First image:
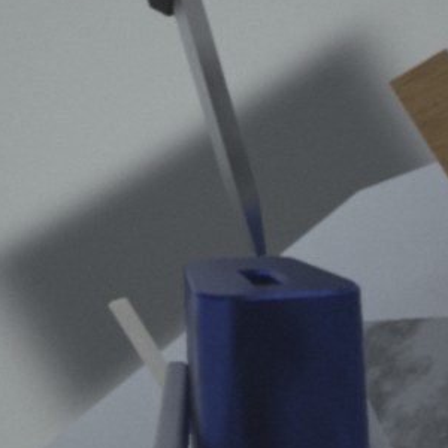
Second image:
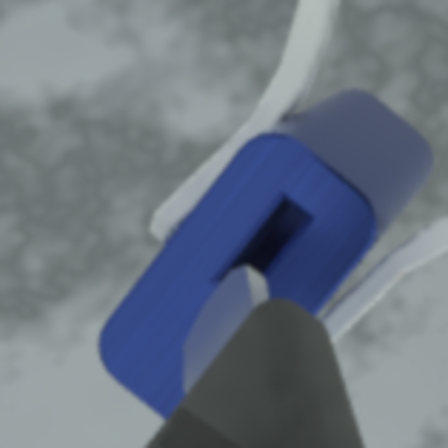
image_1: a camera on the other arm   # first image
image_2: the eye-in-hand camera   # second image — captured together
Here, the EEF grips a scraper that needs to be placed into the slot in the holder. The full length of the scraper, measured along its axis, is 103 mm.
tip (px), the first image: (258, 252)
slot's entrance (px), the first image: (264, 276)
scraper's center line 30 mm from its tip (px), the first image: (194, 32)
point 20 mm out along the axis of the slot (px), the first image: (255, 113)
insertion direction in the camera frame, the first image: [0.05, 1.00, -0.04]
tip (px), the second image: (221, 291)
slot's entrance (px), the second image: (261, 250)
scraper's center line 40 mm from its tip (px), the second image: (235, 416)
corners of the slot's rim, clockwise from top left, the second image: (281, 198), (306, 218), (241, 301), (216, 281)
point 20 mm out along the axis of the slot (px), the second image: (218, 287)
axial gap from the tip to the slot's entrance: 2.4 mm
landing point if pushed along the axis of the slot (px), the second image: (226, 287)
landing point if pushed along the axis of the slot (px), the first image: (259, 270)
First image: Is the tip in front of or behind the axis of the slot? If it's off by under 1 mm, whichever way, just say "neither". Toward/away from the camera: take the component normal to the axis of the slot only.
behind
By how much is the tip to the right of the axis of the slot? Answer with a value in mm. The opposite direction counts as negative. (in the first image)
-0.6
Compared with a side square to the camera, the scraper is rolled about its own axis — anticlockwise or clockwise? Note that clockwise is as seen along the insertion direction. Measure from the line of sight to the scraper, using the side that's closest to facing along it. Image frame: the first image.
anticlockwise
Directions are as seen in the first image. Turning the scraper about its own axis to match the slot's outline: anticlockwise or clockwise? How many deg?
0°
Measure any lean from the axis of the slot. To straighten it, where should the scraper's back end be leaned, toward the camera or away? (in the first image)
It should be leaned away from the camera.
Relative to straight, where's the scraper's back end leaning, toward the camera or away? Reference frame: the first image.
It's leaning toward the camera.
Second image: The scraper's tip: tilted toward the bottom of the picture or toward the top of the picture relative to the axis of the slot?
up
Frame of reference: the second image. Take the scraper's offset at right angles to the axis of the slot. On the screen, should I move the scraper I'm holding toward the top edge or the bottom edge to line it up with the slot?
top
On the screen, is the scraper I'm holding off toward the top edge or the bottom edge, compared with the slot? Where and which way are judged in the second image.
bottom
